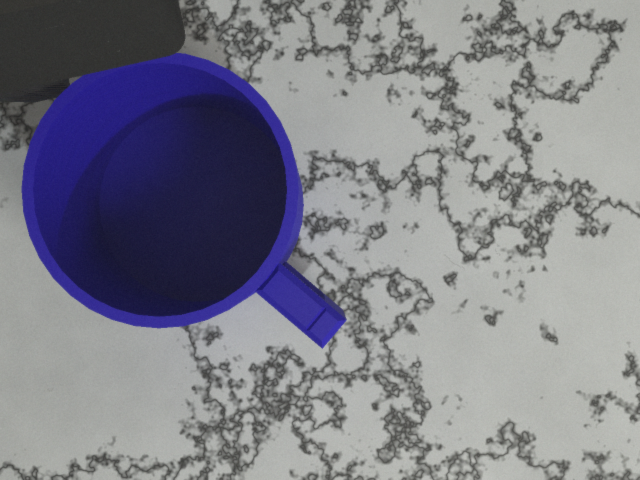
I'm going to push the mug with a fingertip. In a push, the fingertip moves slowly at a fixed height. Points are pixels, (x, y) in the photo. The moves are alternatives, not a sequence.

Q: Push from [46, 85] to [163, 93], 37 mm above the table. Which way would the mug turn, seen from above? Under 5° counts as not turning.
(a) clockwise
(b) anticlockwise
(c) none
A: a

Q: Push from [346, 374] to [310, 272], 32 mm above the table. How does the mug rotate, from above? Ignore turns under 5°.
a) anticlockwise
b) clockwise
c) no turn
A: a

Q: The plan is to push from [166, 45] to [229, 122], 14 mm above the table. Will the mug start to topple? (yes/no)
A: no
